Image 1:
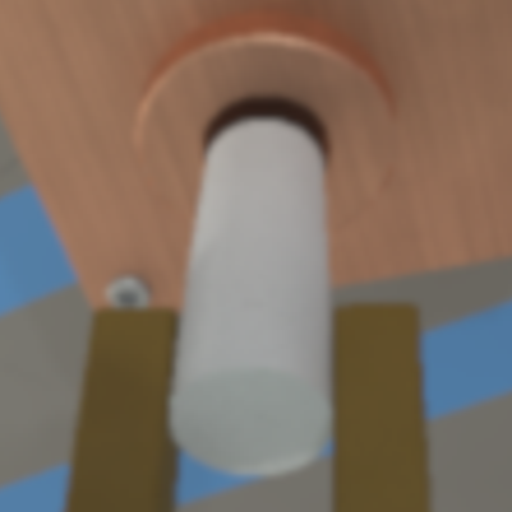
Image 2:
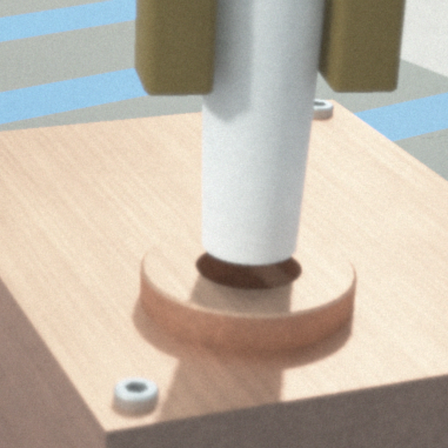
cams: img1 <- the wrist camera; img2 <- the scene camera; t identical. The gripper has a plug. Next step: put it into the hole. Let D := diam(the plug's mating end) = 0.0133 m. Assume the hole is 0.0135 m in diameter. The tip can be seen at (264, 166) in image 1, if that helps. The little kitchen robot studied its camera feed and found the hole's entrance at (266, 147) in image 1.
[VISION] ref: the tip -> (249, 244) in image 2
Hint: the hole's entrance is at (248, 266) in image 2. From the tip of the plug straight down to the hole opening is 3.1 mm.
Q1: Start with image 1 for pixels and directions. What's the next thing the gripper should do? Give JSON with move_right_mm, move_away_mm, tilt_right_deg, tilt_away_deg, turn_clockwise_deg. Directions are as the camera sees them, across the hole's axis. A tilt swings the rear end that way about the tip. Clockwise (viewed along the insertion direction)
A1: {"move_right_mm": 0.1, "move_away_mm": -0.1, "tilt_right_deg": 0, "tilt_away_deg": 0, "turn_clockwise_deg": 0}
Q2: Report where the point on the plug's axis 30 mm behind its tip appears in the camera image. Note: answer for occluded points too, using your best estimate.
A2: (253, 386)
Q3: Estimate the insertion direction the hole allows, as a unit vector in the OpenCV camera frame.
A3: [-0.05, -0.72, 0.69]
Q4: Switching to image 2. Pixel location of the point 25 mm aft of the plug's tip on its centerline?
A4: (261, 50)
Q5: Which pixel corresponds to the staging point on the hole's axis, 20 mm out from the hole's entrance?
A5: (258, 115)
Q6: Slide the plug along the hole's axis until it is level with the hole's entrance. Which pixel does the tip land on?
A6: (248, 267)
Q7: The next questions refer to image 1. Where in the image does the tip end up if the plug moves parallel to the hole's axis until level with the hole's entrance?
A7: (265, 148)
